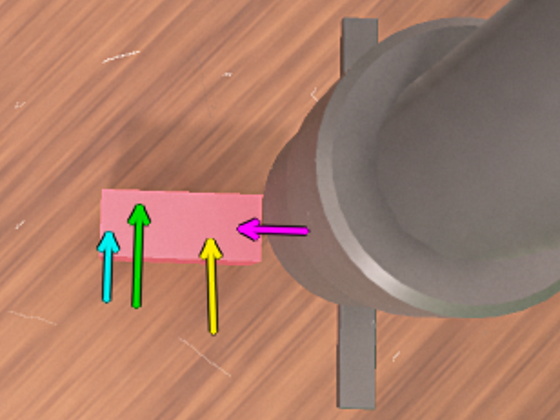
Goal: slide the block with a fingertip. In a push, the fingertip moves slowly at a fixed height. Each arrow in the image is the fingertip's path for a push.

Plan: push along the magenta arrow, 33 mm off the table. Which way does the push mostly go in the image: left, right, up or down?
left

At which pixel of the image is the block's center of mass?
[177, 229]

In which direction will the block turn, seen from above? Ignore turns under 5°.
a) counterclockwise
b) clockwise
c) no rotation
c
